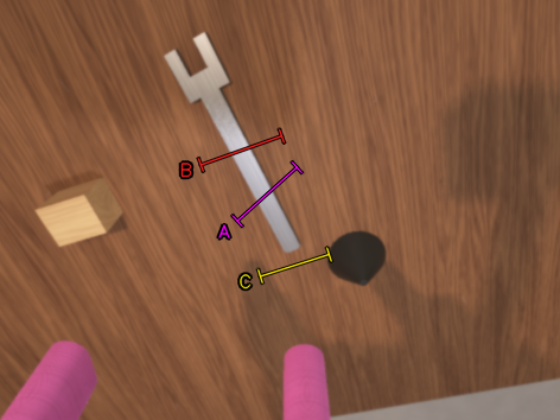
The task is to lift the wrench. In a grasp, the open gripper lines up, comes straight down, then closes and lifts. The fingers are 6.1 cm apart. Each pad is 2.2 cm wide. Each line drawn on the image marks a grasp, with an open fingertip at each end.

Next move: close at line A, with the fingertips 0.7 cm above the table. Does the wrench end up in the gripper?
No.
